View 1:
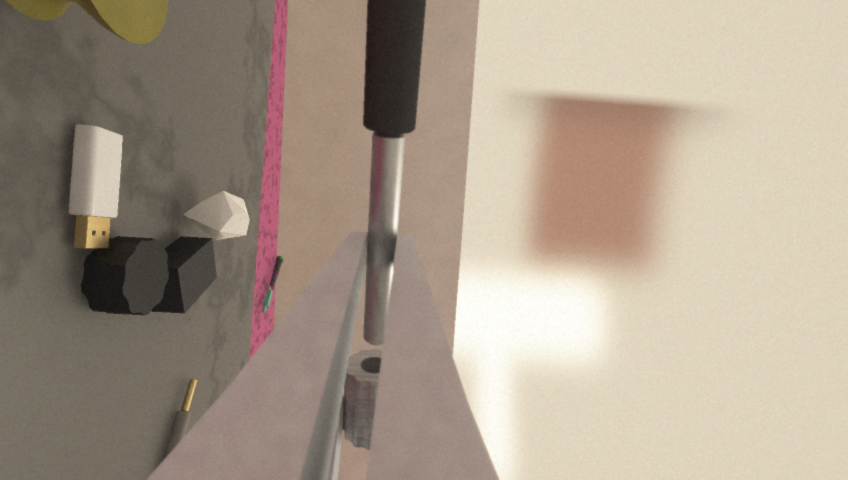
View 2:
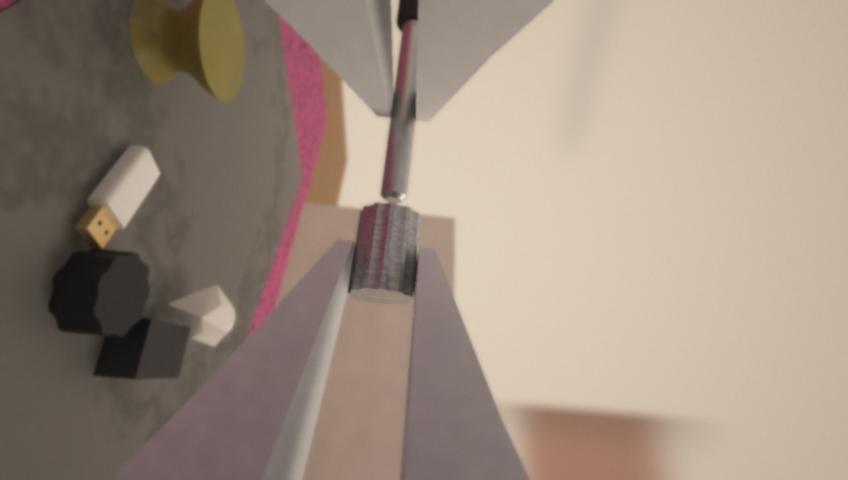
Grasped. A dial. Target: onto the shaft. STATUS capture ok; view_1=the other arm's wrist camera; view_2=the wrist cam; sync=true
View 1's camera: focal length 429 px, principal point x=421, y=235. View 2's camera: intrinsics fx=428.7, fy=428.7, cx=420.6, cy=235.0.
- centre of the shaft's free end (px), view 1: x=376, y=340
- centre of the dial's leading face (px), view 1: x=374, y=364
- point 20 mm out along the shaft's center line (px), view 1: x=372, y=397
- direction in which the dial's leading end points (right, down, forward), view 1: [0.08, -0.95, -0.30]
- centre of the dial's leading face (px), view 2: x=391, y=216
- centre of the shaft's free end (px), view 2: x=393, y=200
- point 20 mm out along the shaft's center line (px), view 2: x=383, y=276
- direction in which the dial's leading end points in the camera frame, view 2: [0.08, -0.92, 0.38]
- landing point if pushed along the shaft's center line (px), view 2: x=393, y=195
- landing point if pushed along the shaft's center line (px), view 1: x=375, y=348

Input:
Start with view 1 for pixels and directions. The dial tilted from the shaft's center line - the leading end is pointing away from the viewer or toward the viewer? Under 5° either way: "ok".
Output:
away

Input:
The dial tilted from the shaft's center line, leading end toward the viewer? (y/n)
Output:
no

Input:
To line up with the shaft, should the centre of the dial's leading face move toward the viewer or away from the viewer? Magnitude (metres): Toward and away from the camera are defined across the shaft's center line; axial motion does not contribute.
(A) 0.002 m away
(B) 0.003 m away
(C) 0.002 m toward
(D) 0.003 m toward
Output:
B

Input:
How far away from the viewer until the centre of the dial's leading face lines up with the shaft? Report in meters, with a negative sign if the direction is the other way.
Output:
0.003

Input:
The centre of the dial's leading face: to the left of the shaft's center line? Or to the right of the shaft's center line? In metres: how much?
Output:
0.000 m

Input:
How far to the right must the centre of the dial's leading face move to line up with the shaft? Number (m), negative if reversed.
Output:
0.000

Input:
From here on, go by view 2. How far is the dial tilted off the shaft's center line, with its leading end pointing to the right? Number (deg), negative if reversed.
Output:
0
